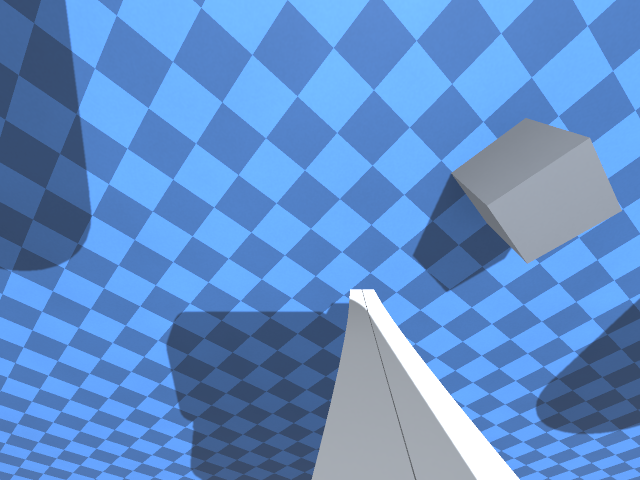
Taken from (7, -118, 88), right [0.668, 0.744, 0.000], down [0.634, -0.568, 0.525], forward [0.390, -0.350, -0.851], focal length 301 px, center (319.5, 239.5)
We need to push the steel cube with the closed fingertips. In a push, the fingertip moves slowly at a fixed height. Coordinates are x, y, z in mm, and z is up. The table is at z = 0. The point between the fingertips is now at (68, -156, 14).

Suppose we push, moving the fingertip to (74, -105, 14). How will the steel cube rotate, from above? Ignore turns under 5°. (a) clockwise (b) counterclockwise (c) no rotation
b
